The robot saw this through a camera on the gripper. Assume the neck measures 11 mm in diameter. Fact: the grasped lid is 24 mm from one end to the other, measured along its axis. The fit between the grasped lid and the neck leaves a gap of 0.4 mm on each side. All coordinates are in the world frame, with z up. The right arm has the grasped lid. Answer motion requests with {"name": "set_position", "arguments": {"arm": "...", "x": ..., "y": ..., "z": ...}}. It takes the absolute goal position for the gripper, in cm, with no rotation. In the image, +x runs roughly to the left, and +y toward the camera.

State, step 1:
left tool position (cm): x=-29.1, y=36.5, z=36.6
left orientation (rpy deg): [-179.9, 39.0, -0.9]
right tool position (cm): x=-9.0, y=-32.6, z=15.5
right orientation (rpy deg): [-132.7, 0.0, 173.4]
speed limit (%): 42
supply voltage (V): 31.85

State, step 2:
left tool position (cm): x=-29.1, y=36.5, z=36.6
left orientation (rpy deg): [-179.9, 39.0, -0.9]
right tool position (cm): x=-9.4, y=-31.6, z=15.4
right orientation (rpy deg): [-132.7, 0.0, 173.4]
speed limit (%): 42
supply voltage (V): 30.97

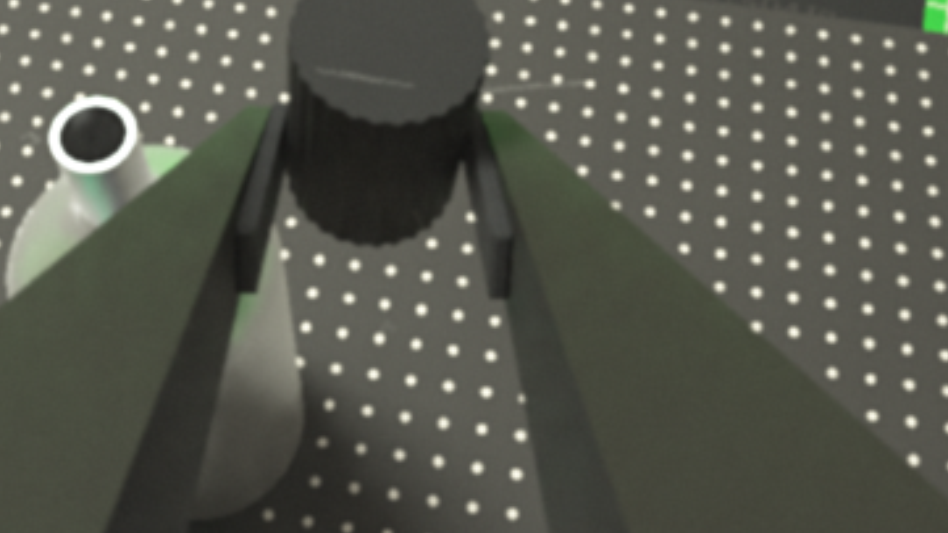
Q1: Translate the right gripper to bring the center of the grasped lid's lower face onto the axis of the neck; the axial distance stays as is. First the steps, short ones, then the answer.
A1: Now at x=-9.4, y=-31.6, z=15.4
Move by x=3.3, y=-2.3, z=0.0
x: -9.4 + 3.3 = -6.1
y: -31.6 - 2.3 = -33.9
z: 15.4 + 0.0 = 15.4
Answer: {"name": "set_position", "arguments": {"arm": "right", "x": -6.1, "y": -33.9, "z": 15.4}}

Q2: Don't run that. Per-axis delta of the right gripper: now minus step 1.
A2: x=-0.4, y=1.0, z=-0.1

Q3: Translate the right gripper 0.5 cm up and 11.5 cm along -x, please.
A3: {"name": "set_position", "arguments": {"arm": "right", "x": -20.9, "y": -31.6, "z": 15.9}}
